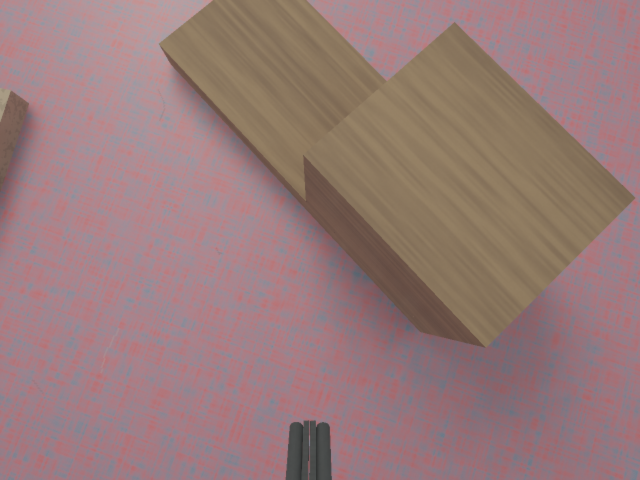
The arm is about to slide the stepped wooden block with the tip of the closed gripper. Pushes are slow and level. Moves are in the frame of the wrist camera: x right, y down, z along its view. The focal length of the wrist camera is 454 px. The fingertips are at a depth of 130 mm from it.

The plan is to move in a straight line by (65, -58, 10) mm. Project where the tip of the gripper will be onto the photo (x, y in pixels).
(521, 230)

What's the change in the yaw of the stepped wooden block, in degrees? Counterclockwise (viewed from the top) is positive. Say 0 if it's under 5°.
26
